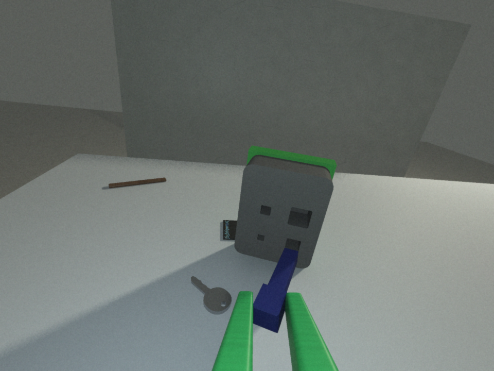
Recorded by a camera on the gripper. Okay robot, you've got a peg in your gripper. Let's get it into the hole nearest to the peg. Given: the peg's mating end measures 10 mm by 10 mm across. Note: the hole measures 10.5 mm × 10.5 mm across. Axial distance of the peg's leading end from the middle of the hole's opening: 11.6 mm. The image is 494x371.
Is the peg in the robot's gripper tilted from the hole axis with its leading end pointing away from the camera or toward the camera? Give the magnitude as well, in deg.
1° away
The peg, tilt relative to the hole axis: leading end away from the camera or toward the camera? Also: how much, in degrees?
1° away
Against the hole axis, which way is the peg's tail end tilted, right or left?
left
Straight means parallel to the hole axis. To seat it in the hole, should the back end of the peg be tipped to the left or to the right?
right
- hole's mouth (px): x=292, y=245
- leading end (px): x=290, y=255
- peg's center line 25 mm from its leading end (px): x=281, y=279
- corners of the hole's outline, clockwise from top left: x=287, y=238, x=301, y=241, x=298, y=252, x=284, y=249
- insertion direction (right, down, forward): [0.23, -0.40, 0.89]
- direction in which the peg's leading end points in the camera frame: [0.41, -0.36, 0.84]
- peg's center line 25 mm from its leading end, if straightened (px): x=288, y=281
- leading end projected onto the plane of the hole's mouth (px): x=291, y=245
